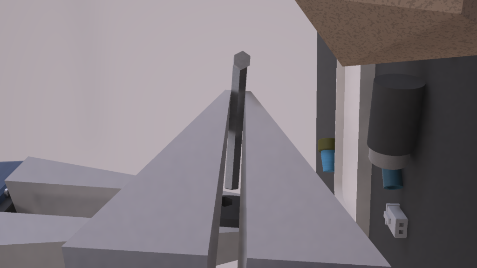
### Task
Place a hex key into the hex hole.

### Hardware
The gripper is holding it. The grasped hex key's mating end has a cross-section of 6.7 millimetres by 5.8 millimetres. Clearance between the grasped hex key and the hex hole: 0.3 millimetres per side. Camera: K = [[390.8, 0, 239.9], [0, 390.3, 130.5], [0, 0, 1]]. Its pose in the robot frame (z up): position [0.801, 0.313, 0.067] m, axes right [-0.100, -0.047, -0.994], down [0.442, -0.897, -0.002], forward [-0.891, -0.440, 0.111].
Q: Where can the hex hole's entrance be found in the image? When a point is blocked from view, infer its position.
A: (224, 201)

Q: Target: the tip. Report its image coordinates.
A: (231, 188)

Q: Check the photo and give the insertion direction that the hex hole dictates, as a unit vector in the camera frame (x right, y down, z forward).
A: [-0.06, 0.89, 0.45]

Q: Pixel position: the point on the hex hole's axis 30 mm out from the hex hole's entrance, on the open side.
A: (228, 140)

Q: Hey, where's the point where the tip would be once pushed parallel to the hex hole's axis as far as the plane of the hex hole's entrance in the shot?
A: (230, 203)

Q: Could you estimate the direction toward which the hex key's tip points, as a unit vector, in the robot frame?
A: [0.33, -0.94, 0.08]

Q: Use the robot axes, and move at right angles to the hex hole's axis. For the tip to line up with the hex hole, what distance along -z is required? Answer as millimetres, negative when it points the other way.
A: -2

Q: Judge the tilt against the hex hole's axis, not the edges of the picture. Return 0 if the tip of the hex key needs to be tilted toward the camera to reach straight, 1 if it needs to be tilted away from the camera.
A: 1

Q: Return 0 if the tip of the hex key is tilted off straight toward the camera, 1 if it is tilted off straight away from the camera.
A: 0

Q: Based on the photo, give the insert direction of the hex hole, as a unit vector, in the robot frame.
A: [0.00, -0.99, 0.11]

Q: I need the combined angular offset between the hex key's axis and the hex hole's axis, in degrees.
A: 19
